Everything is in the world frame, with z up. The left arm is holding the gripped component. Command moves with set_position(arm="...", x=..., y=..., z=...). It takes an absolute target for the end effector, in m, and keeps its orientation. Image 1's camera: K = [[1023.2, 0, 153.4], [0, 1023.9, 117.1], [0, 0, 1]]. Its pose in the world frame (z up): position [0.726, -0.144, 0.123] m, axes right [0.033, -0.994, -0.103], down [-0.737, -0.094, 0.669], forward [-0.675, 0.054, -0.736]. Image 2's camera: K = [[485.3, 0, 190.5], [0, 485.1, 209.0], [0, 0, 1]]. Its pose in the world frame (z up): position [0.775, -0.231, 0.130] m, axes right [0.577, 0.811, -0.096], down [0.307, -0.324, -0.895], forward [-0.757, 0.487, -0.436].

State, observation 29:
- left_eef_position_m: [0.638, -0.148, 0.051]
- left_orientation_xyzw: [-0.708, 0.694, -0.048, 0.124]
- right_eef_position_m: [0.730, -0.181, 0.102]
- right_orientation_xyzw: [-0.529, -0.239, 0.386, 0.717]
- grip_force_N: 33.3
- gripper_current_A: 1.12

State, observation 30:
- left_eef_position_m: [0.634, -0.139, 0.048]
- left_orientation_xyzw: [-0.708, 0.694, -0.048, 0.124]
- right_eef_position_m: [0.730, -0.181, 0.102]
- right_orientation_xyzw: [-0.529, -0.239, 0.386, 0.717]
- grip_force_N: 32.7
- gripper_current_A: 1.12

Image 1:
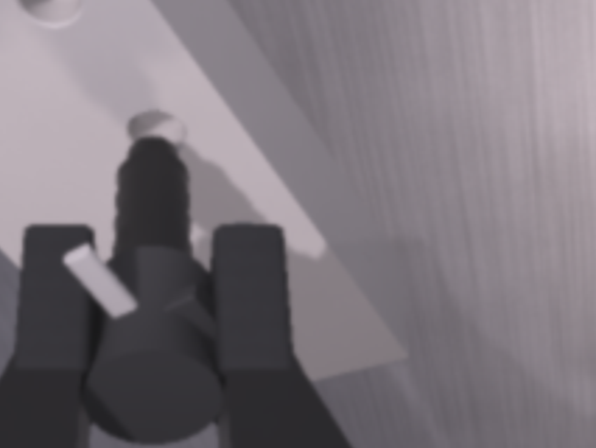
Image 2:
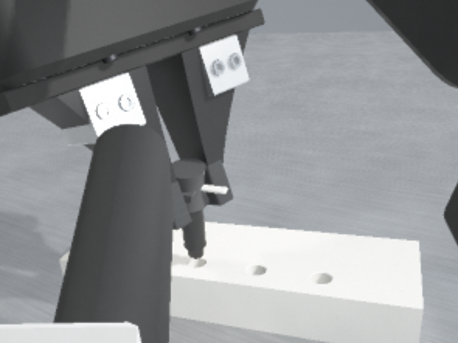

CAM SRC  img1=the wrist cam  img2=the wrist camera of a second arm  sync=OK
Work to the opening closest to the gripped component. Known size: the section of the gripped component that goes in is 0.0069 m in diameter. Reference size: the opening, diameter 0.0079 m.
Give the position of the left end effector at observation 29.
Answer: [0.638, -0.148, 0.051]

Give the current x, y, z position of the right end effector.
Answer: [0.730, -0.181, 0.102]
